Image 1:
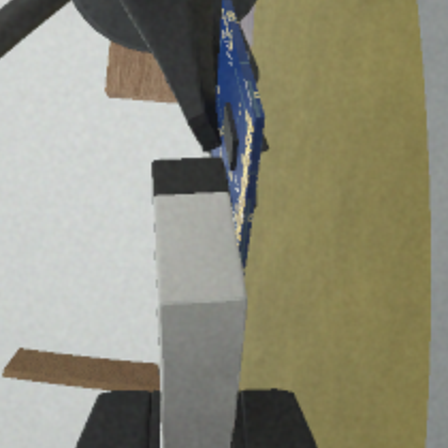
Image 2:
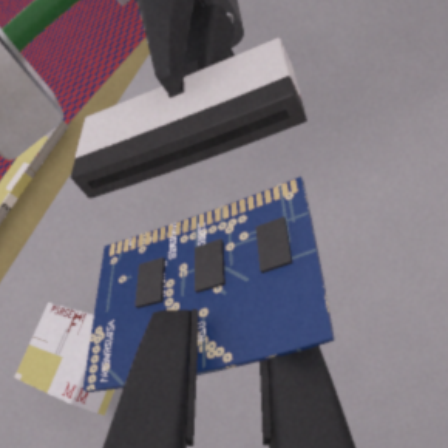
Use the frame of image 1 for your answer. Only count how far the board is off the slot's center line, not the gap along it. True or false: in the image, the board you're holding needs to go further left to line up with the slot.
True

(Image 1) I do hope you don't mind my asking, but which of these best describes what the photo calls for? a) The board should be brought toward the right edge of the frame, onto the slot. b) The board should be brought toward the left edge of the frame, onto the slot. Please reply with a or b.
b

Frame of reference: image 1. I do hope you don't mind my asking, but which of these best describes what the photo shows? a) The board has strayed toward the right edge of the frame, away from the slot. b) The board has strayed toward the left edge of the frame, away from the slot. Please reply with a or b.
a
